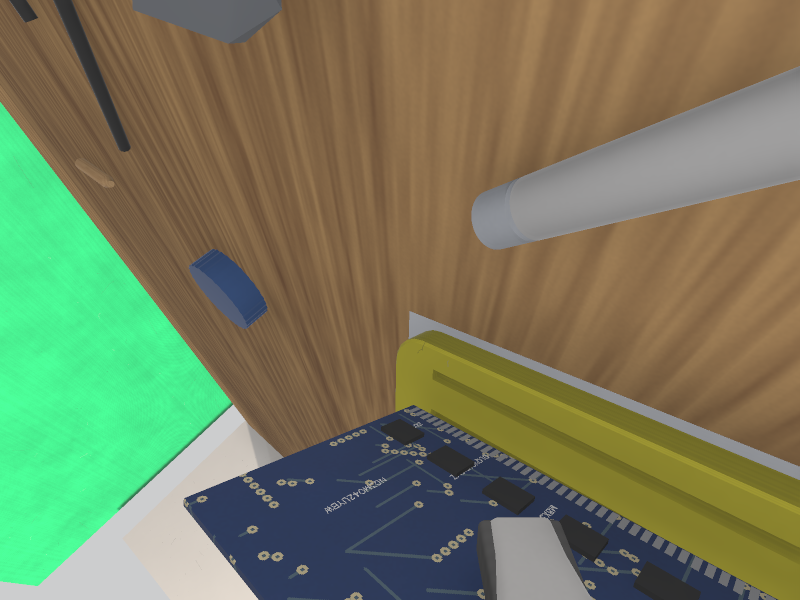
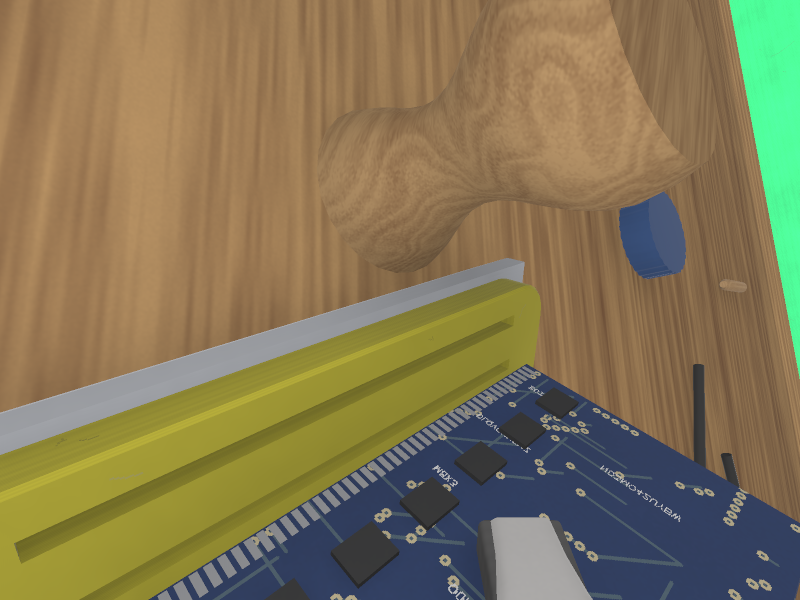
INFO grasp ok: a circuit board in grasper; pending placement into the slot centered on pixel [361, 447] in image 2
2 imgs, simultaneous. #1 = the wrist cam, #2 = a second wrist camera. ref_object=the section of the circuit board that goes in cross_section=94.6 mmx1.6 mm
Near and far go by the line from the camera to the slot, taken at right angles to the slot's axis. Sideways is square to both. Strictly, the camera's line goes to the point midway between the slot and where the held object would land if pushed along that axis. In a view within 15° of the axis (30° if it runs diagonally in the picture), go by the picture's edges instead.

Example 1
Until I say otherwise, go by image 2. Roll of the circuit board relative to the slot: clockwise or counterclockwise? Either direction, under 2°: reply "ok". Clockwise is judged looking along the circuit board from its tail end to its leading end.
ok
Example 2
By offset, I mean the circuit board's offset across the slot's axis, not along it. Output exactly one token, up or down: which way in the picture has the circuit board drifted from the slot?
up
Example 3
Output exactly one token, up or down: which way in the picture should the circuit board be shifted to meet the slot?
down
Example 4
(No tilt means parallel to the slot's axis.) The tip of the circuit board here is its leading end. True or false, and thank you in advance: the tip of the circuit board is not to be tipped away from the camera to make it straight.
False
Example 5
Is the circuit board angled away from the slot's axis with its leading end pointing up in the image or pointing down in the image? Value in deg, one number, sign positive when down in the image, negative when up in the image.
-6
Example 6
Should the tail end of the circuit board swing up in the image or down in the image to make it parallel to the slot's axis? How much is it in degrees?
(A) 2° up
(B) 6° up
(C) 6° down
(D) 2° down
B
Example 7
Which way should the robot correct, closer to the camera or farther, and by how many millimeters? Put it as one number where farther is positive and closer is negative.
-4.6 mm
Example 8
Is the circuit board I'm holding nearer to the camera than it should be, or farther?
It's farther than it should be.
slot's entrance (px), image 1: (616, 518)
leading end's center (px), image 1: (591, 503)
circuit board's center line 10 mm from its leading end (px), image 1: (570, 526)
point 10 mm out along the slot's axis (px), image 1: (595, 549)
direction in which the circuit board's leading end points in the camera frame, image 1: [0.68, -0.11, 0.72]
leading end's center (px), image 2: (387, 452)
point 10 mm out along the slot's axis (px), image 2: (400, 475)
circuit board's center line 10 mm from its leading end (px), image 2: (425, 487)
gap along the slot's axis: 2.1 mm
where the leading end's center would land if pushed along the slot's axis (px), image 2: (380, 447)
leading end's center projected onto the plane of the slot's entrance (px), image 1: (595, 497)
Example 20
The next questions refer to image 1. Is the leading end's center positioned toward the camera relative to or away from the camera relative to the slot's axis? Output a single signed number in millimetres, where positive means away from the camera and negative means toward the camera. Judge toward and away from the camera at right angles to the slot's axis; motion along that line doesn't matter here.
-1.1
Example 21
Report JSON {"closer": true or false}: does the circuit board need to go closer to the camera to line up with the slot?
{"closer": false}
